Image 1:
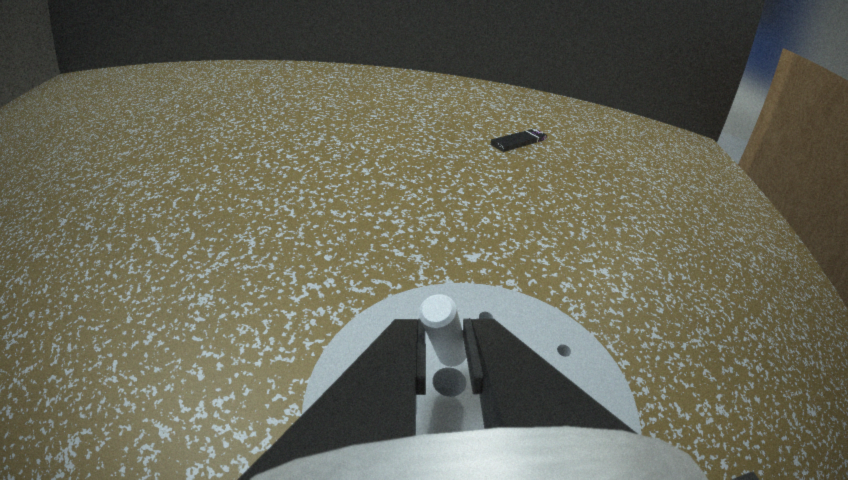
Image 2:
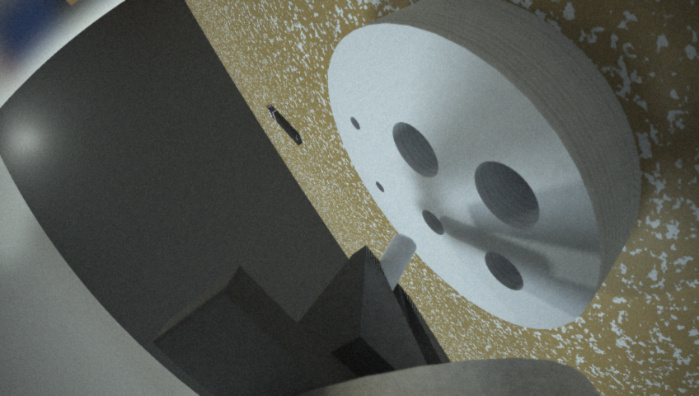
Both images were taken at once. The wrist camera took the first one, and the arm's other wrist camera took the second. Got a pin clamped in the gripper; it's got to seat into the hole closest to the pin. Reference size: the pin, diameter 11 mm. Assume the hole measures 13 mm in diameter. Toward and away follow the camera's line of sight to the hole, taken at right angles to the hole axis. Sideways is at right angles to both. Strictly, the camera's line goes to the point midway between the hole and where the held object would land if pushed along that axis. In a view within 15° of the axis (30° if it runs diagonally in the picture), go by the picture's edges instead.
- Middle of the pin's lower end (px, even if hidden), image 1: x=452, y=353
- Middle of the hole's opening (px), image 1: x=449, y=381
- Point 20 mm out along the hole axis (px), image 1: x=458, y=352
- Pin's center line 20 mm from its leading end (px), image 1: x=444, y=330
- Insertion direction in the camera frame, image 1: [-0.09, 0.77, 0.63]
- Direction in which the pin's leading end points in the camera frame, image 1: [0.20, 0.62, 0.76]
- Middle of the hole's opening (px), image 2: x=433, y=222
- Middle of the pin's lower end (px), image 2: x=406, y=239
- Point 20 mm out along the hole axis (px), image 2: x=396, y=253
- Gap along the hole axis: 12.1 mm
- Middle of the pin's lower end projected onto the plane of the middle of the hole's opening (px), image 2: x=427, y=222
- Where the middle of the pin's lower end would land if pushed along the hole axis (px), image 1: x=448, y=371
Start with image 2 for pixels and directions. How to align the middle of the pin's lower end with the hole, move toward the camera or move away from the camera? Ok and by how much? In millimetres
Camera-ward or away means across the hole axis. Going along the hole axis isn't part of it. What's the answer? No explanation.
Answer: 4.5 mm toward
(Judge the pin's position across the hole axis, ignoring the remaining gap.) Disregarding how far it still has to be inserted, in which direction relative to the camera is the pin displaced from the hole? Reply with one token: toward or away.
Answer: away
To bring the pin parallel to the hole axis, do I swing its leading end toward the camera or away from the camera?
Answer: Toward
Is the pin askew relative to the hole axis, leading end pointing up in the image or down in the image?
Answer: Up
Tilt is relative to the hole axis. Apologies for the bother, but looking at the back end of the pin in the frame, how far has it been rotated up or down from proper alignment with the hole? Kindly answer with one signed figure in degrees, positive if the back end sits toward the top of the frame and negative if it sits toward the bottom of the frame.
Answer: -19.8°
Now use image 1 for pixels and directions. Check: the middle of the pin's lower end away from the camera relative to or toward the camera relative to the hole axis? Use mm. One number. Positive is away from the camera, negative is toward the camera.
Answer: 4.5
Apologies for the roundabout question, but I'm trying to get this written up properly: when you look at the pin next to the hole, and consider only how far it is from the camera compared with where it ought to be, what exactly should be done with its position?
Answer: Move it closer to the camera
